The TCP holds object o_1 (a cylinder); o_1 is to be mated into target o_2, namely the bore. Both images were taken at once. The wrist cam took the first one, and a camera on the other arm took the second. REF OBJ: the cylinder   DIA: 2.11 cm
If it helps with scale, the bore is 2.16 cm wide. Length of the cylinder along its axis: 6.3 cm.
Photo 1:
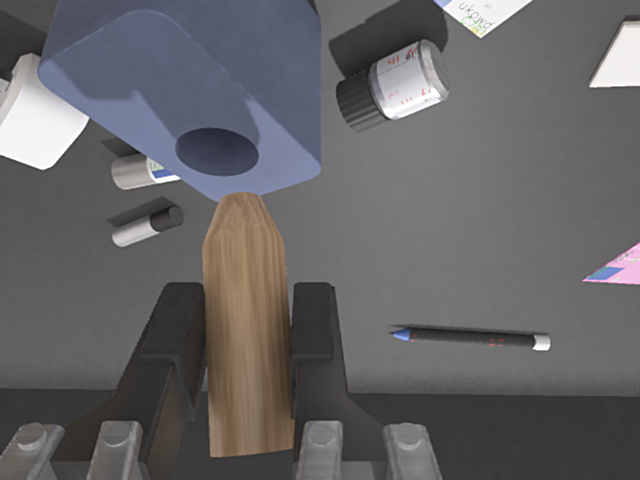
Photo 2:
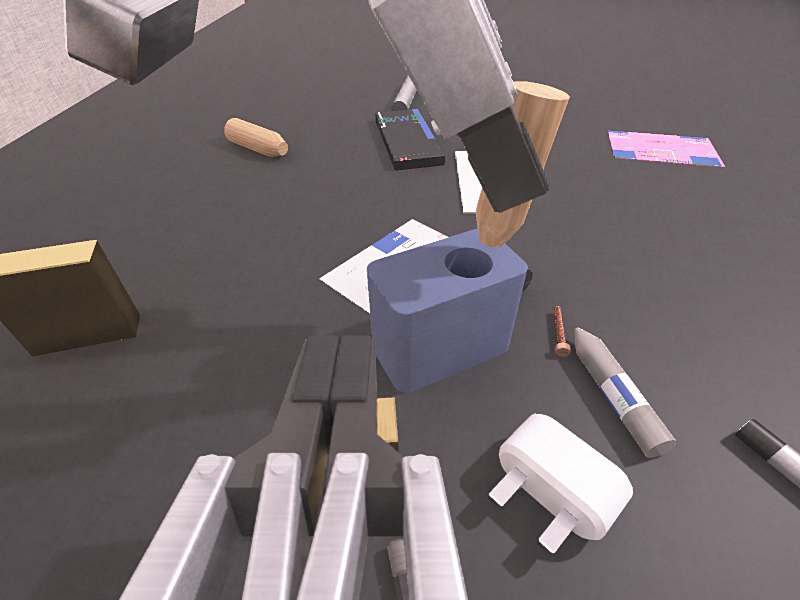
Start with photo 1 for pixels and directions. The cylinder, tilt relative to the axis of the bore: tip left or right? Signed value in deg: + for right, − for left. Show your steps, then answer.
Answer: Tip at (240, 200)
50 mm back along its center line: (252, 392)
If it were straight, that would be at (226, 389)
The difference has a component of 27.9 px right
At about 4.29 px/mm, that's 27.9 / 4.29 = 6.5 mm
Its tail end leans asin(6.5 / 50) = 7° that way, so its tip points left
Answer: -7

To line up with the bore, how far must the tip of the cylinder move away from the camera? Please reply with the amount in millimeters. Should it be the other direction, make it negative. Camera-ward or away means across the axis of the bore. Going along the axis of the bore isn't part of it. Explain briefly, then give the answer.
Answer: Photo 1: tip at (240, 200), bore at (217, 153)
Photo 2: tip at (491, 240), bore at (468, 262)
Let g be the gap along the axis, d the offset away from photo 1's camera, and s the offset to the right in photo 1
s ≈ 7.1 mm
In photo 1 it looks 11.5 mm out along the axis: 0.82 g + 0.57 d - 0.02 s = 11.5
In photo 2 it looks 8.9 mm across the axis (right is positive): 1.0 d + 0.09 s = 8.9
Solving: g = 8.5 mm, d = 8.3 mm
Answer: -8.3

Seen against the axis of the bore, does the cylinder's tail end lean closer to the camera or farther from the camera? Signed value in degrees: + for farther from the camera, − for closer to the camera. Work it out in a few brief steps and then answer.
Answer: If it were straight, the cylinder would be seen about 60° from end-on
It's seen about 68° from end-on
Its tail end leans 68 - 60 = 8° farther from the camera, so its tip points closer to the camera
Answer: +8

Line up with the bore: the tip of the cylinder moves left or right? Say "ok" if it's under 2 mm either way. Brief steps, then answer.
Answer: Tip at (240, 200), bore at (217, 153)
Gap along the axis ≈ 8.4 mm
Pushed straight in, it lands at (242, 173)
Its miss has a component of 26.9 px right
Scale that way ≈ 3.79 px/mm
Offset = 26.9 / 3.79 = 7.1 mm
Answer: left
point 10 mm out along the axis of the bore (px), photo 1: (214, 186)
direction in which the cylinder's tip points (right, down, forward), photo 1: [-0.10, -0.95, 0.29]
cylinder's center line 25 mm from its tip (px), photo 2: (508, 188)
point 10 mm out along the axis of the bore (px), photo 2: (470, 244)
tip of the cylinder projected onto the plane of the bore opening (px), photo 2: (489, 255)
